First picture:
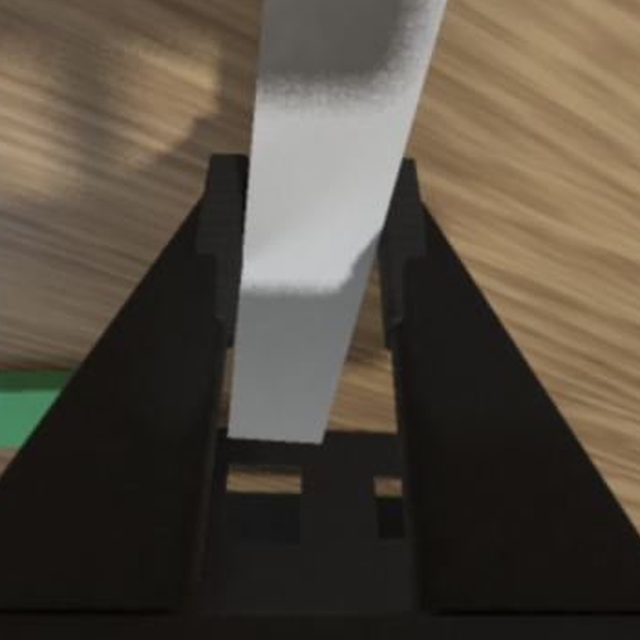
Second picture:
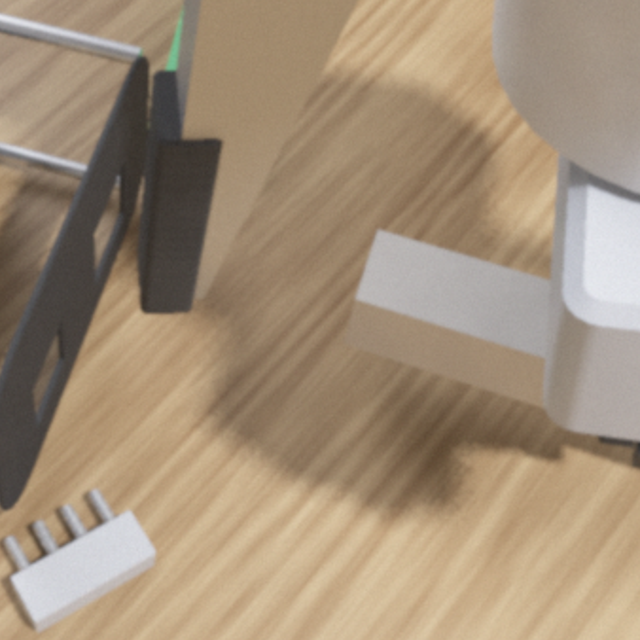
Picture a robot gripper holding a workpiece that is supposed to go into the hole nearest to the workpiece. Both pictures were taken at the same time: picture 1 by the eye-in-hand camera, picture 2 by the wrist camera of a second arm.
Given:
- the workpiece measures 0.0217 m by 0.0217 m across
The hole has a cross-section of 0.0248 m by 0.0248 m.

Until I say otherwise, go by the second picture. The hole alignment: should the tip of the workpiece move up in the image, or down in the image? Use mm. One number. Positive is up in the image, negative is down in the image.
-1.4

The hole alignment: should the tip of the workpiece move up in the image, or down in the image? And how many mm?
down, 1.4 mm

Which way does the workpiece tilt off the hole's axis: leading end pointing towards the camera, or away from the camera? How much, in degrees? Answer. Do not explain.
away, 2.7°

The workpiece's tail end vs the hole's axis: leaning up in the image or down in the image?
down

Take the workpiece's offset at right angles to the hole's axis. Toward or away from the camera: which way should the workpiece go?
Away from the camera

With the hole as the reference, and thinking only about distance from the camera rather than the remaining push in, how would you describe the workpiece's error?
Closer to the camera than the target
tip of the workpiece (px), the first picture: (277, 398)
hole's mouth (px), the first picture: (262, 501)
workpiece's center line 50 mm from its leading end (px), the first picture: (302, 253)
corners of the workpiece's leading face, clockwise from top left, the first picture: (238, 357), (320, 364), (321, 443), (227, 437)
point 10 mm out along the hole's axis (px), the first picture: (263, 486)
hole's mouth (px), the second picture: (110, 224)
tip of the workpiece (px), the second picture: (360, 287)
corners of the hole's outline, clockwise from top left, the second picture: (125, 161), (124, 214), (95, 285), (94, 234)
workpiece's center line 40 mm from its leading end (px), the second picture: (521, 336)
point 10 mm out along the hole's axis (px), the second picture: (145, 233)
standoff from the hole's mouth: 67.1 mm
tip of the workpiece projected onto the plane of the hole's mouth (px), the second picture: (107, 218)
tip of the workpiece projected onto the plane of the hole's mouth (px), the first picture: (268, 520)
